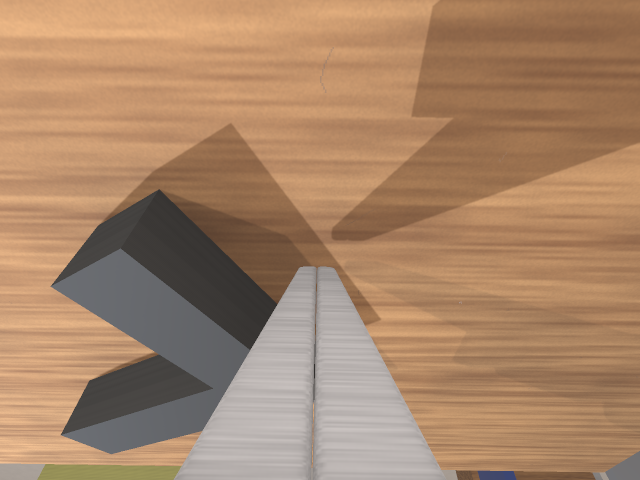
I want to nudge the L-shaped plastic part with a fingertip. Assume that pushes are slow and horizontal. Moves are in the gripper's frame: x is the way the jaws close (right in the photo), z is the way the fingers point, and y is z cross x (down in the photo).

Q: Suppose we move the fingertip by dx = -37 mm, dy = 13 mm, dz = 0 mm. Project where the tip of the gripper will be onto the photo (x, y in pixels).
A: [201, 297]

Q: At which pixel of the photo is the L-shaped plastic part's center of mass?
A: [187, 363]

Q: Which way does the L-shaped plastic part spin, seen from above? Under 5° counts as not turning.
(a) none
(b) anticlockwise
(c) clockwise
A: b
